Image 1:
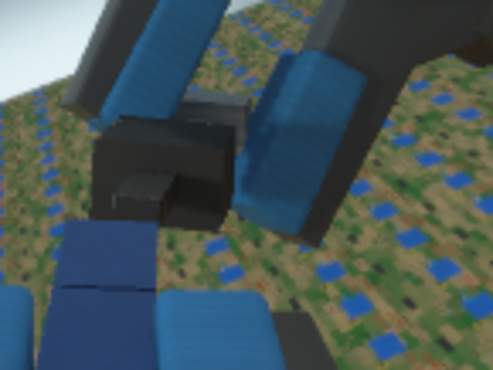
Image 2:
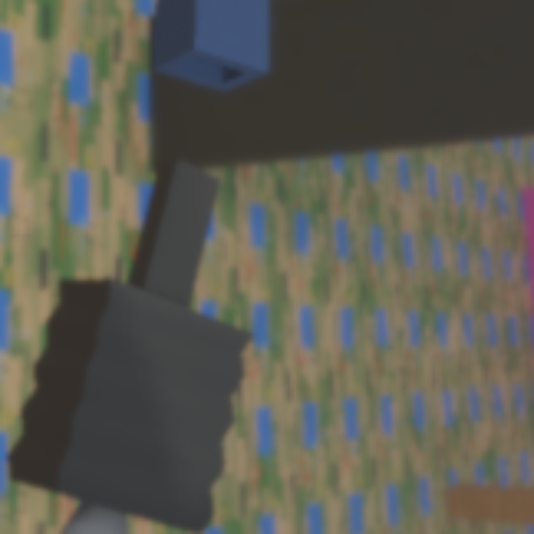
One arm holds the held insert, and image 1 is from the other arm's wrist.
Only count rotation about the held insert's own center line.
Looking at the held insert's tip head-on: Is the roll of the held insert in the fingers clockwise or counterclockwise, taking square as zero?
counterclockwise

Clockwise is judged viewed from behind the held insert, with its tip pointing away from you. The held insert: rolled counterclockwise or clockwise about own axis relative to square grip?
clockwise

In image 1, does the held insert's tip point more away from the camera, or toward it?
toward

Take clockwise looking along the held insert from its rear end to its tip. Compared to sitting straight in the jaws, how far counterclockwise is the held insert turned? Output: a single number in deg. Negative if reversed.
-29
